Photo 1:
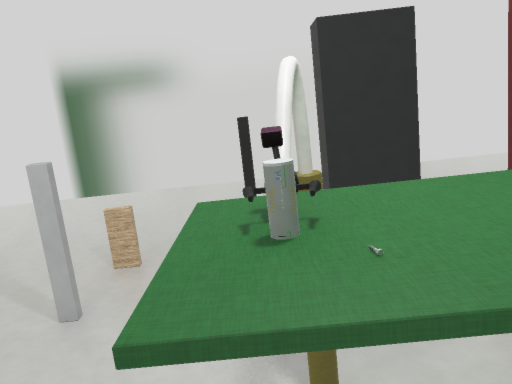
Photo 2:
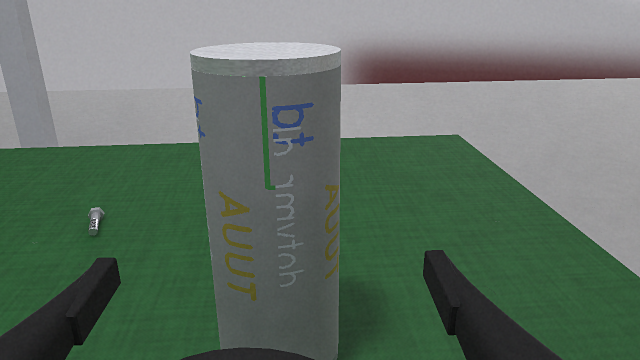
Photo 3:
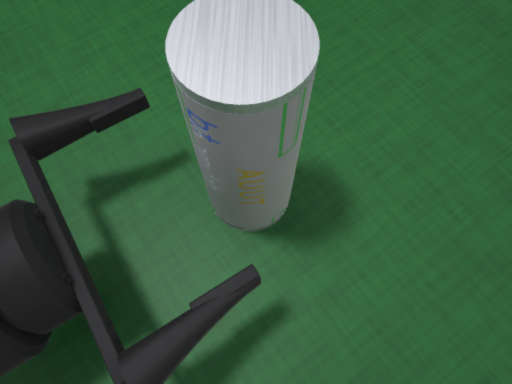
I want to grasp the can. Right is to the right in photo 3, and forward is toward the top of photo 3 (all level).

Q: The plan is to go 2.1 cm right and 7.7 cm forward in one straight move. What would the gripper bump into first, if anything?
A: The can
